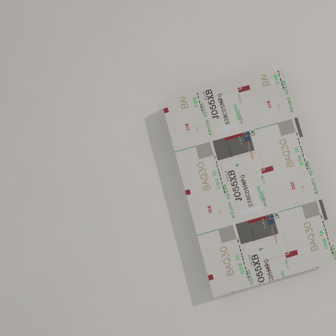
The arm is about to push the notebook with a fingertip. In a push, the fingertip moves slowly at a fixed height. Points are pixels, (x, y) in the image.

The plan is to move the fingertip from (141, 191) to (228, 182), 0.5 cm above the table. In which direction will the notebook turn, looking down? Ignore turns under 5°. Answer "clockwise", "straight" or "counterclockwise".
straight
